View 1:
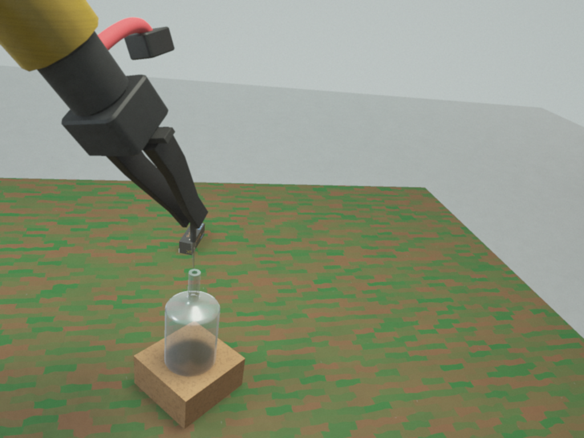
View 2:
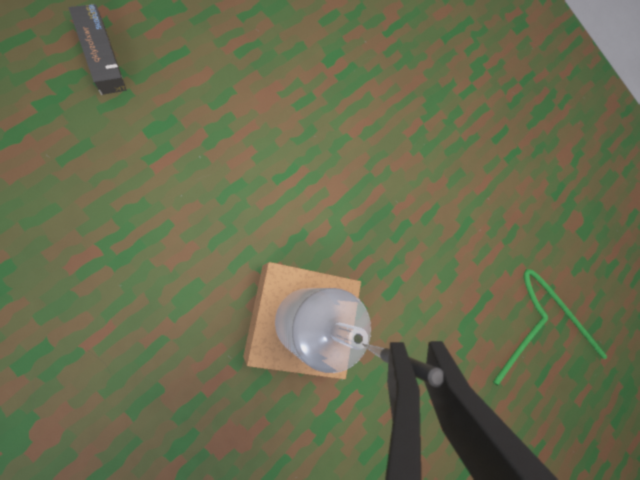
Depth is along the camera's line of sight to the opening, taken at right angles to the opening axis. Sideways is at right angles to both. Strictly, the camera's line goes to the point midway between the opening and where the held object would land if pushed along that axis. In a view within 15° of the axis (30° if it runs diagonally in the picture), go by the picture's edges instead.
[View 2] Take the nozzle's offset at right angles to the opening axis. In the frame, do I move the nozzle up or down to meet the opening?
up

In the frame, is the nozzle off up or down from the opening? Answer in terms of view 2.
down

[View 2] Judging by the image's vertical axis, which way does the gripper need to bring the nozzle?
Up

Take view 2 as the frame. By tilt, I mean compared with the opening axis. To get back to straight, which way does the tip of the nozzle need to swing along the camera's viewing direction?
Toward the camera

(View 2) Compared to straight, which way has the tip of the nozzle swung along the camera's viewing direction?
Away from the camera

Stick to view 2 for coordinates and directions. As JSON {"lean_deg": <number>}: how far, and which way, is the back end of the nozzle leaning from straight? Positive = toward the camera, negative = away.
{"lean_deg": 3}
